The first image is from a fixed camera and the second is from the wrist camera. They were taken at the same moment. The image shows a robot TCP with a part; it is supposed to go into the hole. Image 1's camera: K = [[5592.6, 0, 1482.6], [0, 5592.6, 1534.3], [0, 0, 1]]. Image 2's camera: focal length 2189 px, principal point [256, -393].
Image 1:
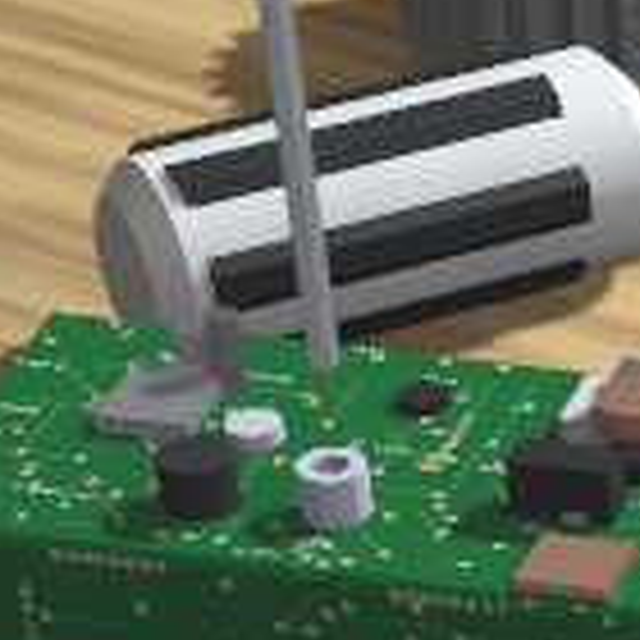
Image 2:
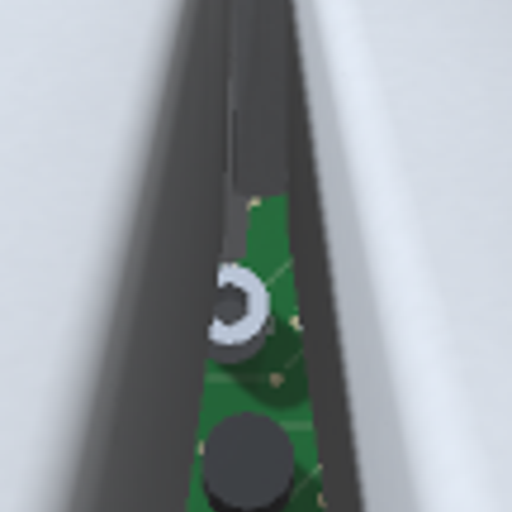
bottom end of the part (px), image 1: [325, 363]
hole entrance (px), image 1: [331, 464]
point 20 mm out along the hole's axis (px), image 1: [305, 259]
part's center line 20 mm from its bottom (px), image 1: [296, 157]
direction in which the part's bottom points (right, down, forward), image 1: [-0.01, 0.75, 0.67]
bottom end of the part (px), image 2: [228, 247]
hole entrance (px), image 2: [229, 304]
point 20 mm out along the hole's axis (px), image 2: [226, 203]
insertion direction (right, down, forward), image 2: [0.00, 0.61, 0.79]
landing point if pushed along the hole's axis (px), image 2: [229, 296]
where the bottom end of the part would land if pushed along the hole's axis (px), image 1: [337, 465]
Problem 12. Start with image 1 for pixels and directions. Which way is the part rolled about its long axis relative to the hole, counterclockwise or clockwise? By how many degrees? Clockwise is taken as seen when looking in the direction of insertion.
Hard to tell from this view: probably between 24° clockwise and 6° counterclockwise. I'd look again from closer, or from another side.
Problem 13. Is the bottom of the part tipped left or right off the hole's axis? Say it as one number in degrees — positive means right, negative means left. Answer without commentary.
1
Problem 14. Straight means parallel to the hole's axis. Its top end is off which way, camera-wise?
Toward the camera.
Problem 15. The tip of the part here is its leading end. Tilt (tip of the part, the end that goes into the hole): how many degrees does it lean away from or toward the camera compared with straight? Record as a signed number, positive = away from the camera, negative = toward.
2°
